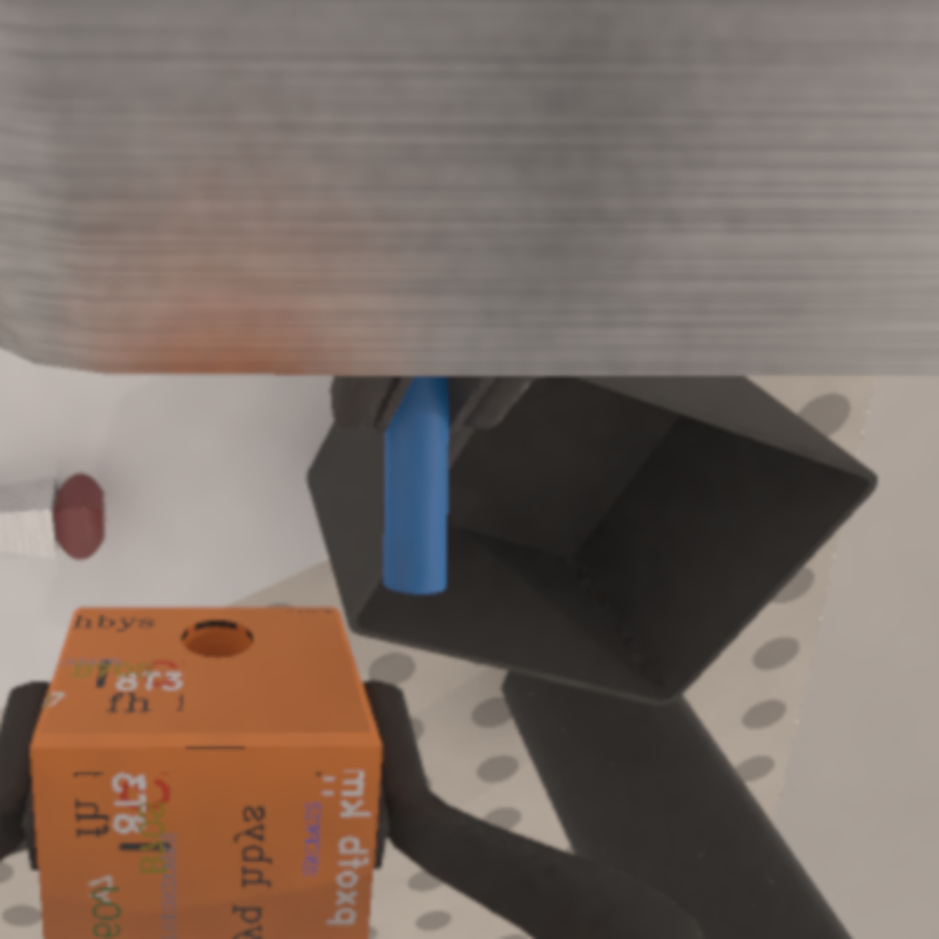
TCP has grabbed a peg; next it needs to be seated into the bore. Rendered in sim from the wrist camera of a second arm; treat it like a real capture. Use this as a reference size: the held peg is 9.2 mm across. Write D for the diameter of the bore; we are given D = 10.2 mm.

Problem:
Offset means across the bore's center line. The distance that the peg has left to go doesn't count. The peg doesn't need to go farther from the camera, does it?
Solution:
No, it doesn't.

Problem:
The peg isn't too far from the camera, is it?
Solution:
Yes, it is.

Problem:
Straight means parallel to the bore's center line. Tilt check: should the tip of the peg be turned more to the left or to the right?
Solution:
left

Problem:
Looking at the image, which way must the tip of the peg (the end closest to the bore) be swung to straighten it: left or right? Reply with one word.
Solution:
left

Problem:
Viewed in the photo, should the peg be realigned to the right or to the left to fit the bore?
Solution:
Left

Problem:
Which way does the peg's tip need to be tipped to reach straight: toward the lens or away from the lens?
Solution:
Away from the lens, by 10°.
